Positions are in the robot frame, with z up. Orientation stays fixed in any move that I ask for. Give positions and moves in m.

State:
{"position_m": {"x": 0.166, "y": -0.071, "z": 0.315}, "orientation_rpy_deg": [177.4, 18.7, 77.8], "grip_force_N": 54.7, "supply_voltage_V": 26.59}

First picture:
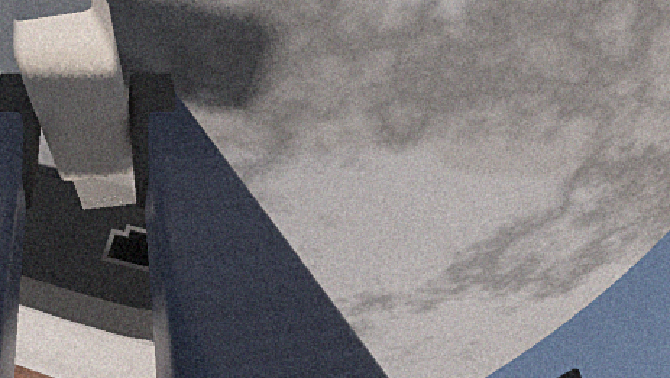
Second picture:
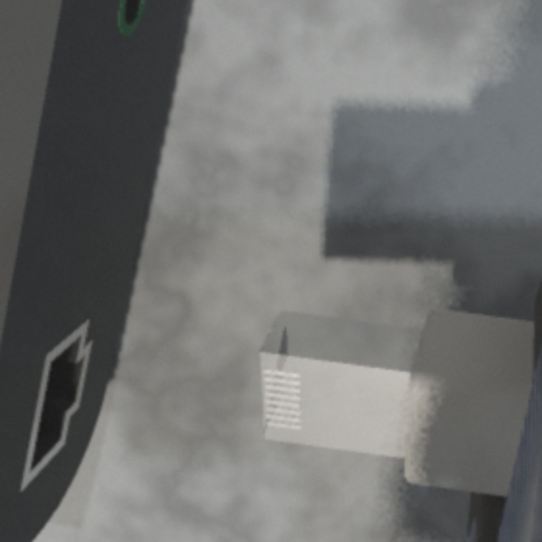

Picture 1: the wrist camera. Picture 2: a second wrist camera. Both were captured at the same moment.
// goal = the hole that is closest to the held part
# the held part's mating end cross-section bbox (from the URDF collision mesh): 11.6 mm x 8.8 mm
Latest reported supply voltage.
26.59 V
